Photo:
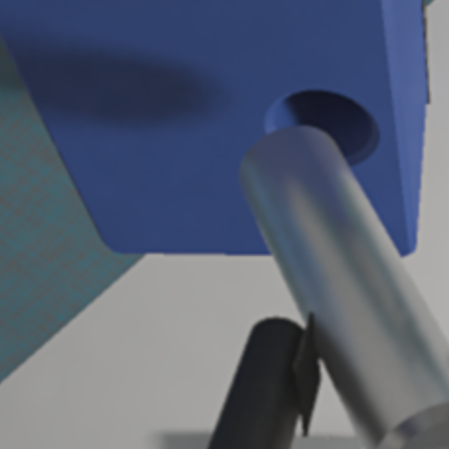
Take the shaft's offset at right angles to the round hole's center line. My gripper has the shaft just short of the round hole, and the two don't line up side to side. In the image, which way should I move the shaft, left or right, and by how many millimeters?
Right, 6.0 mm
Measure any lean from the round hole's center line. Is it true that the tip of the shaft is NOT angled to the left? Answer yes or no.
no
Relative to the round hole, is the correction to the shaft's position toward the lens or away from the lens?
Away from the lens
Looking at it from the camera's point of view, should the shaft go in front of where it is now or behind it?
behind
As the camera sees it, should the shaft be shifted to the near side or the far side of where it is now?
the far side
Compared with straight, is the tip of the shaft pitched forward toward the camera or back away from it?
The tip is pitched back away from the camera.
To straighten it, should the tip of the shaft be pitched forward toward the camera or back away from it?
The tip should be pitched forward toward the camera.
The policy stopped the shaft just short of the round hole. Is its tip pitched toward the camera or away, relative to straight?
Its tip is pitched away from the camera.
